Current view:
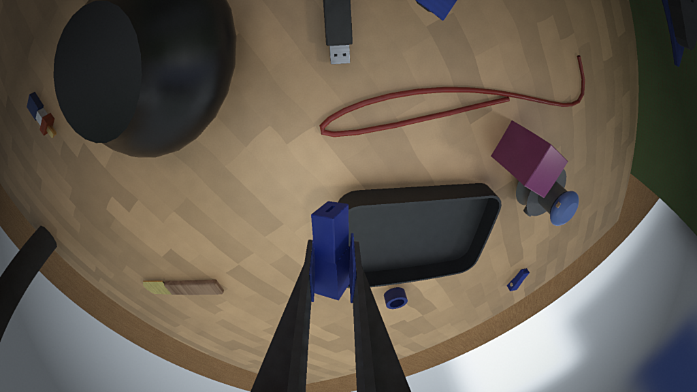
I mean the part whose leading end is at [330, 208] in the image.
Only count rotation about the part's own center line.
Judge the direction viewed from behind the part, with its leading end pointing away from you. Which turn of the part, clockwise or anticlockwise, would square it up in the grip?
clockwise
